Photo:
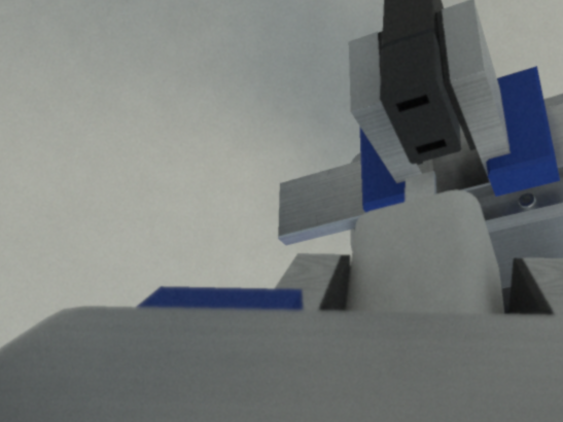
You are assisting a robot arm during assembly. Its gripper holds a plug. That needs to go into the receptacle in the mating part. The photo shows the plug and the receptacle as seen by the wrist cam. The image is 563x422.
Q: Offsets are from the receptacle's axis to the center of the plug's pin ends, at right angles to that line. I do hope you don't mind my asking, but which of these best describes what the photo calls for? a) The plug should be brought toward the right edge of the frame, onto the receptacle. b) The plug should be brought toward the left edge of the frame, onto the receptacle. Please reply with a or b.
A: b
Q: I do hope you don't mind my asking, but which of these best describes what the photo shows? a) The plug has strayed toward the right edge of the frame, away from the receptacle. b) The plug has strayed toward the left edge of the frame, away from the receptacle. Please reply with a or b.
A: a
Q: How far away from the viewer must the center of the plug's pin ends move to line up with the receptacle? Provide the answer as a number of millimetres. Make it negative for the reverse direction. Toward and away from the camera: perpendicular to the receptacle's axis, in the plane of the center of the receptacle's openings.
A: -7.4
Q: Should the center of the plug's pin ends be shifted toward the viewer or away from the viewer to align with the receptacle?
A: toward
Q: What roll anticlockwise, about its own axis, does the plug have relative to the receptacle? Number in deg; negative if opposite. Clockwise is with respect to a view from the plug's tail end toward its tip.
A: -1
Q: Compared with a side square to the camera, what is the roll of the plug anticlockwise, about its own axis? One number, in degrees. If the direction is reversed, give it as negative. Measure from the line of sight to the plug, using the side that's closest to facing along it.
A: 16
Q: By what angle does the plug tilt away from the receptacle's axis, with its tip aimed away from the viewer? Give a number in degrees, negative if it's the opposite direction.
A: 9
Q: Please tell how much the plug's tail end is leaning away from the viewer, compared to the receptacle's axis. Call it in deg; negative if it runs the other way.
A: -9
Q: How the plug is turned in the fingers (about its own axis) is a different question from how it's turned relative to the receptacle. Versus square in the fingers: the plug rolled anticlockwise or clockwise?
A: anticlockwise
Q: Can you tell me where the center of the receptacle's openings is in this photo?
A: (422, 125)
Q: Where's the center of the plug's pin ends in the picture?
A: (429, 199)
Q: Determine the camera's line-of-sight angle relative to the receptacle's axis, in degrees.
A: 39 deg
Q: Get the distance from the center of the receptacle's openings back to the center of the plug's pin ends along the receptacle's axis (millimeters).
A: 15.5 mm
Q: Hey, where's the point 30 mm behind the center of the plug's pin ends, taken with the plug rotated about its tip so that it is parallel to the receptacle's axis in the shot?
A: (432, 313)
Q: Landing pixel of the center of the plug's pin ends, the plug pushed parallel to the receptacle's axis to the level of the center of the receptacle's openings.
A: (428, 151)
